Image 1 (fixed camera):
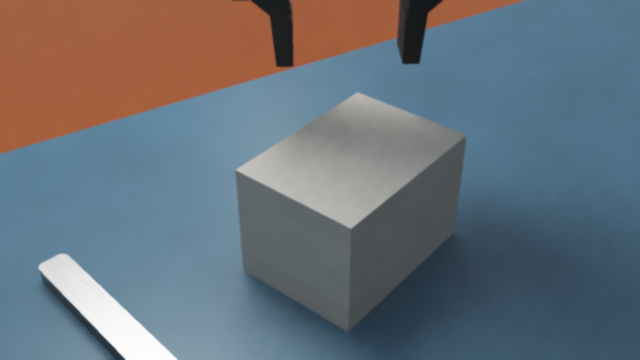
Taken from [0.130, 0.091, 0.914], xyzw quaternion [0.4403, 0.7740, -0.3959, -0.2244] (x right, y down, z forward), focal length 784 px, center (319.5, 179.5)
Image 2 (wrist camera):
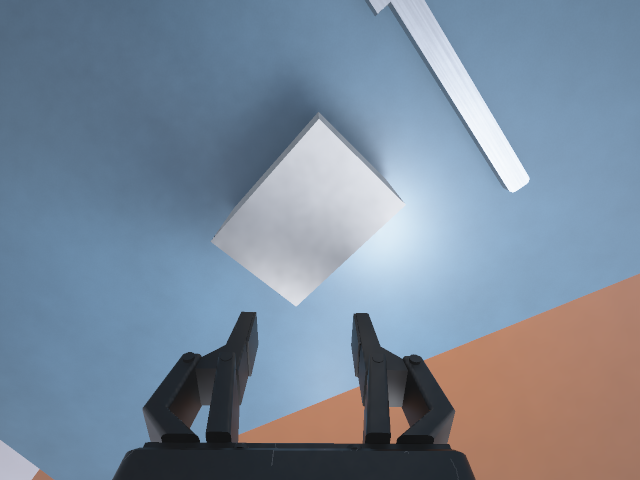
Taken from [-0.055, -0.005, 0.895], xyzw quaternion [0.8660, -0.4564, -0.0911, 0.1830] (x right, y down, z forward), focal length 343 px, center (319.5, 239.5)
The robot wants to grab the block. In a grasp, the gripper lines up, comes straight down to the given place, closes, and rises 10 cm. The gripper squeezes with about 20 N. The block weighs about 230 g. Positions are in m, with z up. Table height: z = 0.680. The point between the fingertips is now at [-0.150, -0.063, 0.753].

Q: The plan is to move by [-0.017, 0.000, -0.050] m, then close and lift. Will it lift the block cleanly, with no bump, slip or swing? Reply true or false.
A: false

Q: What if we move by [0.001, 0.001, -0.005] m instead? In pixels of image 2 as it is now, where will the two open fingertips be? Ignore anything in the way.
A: [258, 321] and [350, 322]

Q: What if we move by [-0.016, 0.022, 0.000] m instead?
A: [204, 329] and [299, 330]
